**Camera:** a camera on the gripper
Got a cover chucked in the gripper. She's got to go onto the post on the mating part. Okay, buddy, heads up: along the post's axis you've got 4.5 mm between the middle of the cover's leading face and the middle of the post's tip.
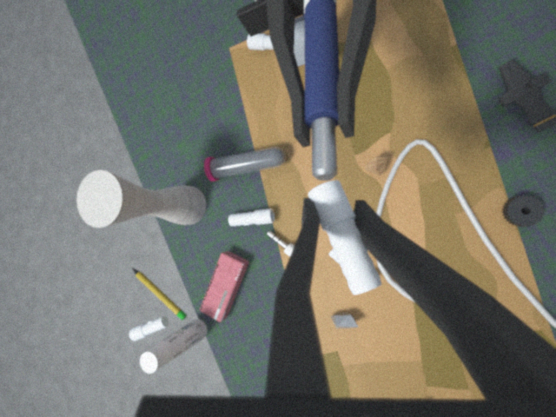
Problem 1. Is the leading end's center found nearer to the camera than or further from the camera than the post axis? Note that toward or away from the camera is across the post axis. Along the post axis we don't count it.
Further

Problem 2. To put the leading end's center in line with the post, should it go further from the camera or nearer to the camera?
Nearer

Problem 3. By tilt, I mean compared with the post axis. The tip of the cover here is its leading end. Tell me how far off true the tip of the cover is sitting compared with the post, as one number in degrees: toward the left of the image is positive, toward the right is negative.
21°

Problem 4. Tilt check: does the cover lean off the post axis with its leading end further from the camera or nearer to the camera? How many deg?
Nearer, 6°

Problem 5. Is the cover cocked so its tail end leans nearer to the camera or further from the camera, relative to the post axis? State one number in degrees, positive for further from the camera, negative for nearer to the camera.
+6
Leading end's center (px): [323, 188]
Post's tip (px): [324, 177]
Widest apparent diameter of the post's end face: 18 px
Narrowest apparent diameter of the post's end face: 7 px
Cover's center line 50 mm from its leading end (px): [363, 280]
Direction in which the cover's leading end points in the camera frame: [-0.34, -0.91, 0.25]
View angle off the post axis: 66°
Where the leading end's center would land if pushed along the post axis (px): [323, 180]
